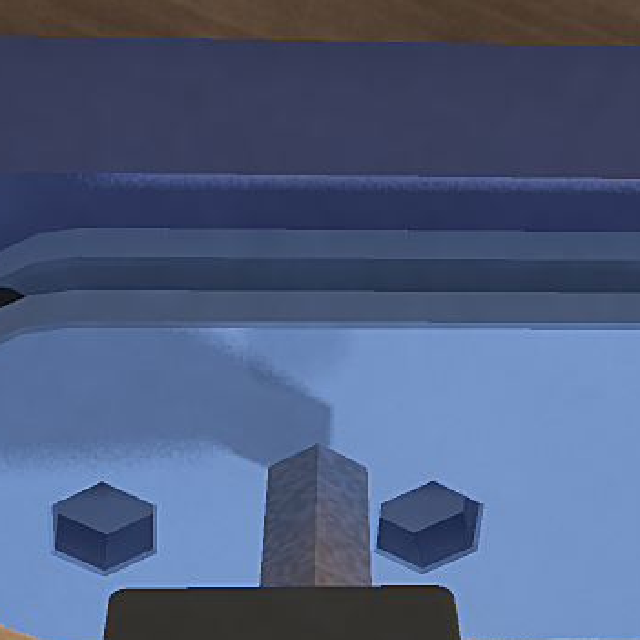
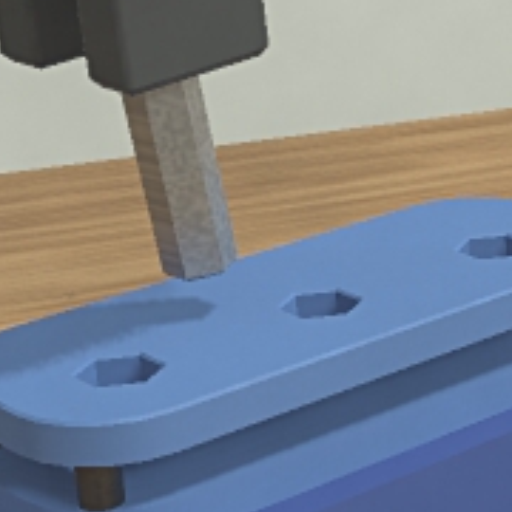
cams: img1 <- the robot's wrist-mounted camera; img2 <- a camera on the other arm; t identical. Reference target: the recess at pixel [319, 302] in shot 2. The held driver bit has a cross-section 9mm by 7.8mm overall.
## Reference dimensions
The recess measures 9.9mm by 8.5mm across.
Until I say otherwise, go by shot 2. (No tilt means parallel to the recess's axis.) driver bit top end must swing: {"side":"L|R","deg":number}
{"side":"R","deg":7}
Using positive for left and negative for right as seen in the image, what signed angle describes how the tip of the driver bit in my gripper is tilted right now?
-7°
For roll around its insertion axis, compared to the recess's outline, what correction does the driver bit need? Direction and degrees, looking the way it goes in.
Clockwise 3°
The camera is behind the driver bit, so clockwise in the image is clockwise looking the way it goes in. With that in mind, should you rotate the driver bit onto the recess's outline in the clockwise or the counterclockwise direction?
Rotate it in the clockwise direction.
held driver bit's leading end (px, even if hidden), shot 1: (318, 487)
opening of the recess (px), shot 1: (428, 528)
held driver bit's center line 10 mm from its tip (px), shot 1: (316, 564)
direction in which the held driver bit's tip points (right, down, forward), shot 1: [0.05, -0.48, 0.88]
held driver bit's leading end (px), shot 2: (201, 268)
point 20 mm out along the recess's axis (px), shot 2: (308, 147)
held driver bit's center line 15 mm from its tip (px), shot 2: (175, 152)
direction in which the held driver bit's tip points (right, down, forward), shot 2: [0.10, 0.91, 0.39]
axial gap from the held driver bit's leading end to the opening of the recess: 5.2 mm
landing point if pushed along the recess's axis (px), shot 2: (205, 308)
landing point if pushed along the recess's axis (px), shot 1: (312, 448)
